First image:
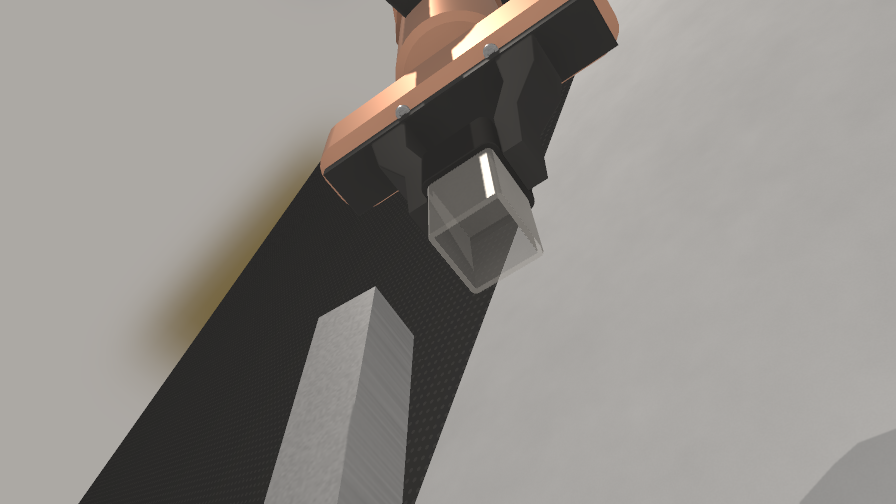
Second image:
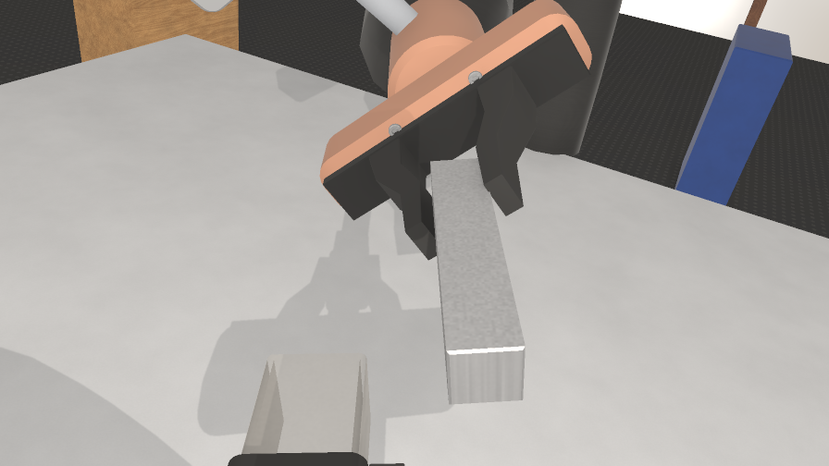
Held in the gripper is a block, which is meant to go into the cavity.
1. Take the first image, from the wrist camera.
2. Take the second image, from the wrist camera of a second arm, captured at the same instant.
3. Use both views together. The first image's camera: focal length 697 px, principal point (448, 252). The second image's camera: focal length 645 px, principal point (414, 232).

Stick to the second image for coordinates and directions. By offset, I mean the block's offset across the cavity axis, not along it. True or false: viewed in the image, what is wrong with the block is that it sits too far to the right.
True
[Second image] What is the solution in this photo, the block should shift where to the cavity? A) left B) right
A
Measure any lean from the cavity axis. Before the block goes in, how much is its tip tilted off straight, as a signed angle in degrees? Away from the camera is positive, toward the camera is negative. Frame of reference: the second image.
+3.5°
